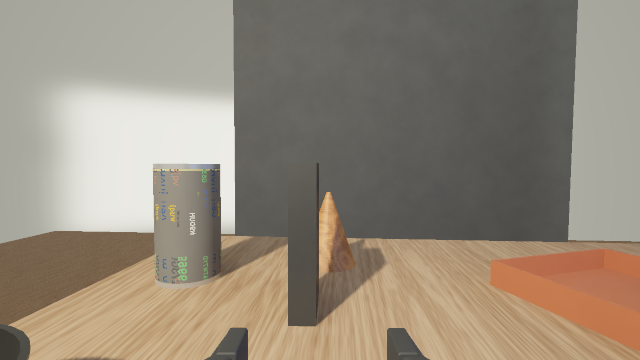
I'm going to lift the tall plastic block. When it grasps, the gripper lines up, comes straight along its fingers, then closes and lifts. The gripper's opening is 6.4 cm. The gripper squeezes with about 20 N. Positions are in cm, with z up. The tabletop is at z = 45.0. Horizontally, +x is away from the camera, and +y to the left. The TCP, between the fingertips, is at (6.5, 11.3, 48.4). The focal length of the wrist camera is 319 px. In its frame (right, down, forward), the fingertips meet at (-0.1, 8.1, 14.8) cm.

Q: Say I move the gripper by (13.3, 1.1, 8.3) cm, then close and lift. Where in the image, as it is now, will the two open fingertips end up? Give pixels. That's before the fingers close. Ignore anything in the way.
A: (269, 169) and (343, 170)

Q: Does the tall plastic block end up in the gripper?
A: Yes.

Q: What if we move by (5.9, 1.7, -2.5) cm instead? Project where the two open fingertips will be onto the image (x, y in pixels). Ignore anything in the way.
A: (243, 338) and (341, 338)

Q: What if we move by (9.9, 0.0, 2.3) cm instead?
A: (276, 249) and (360, 249)

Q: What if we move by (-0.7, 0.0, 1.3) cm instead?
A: (244, 336) and (390, 336)

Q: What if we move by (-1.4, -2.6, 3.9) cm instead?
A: (302, 281) and (456, 282)

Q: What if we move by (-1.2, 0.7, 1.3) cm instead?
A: (226, 339) and (376, 339)

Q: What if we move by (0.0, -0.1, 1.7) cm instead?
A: (250, 318) and (389, 319)
